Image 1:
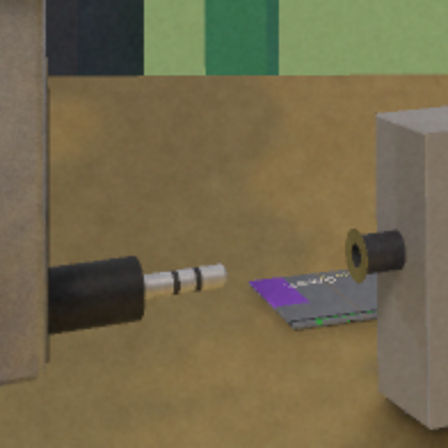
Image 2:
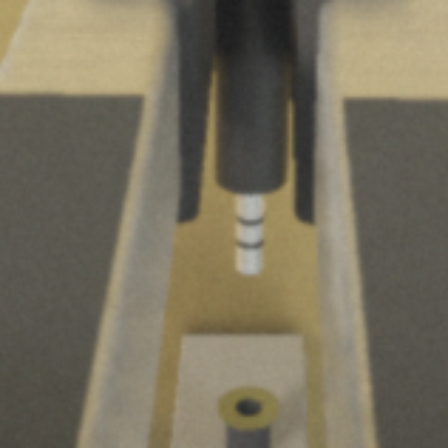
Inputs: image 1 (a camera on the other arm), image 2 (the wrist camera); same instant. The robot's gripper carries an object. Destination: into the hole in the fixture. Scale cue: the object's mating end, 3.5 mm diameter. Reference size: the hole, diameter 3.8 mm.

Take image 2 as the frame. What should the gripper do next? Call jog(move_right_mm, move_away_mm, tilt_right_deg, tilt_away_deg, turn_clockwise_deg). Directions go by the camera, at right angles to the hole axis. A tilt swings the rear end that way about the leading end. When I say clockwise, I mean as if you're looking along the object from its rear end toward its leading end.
jog(0.0, 0.0, 0, 0, 0)
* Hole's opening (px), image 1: (356, 255)
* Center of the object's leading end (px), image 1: (224, 275)
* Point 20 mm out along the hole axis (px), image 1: (238, 273)
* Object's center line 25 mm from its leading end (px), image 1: (63, 298)
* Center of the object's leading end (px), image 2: (250, 269)
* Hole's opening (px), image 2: (248, 407)
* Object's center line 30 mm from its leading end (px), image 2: (252, 62)
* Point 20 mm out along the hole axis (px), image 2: (249, 283)
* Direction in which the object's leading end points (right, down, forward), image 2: [-0.02, 0.93, 0.36]
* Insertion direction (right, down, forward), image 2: [-0.02, 0.93, 0.36]
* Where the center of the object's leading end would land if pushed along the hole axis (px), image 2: (248, 407)
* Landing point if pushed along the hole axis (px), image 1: (356, 256)
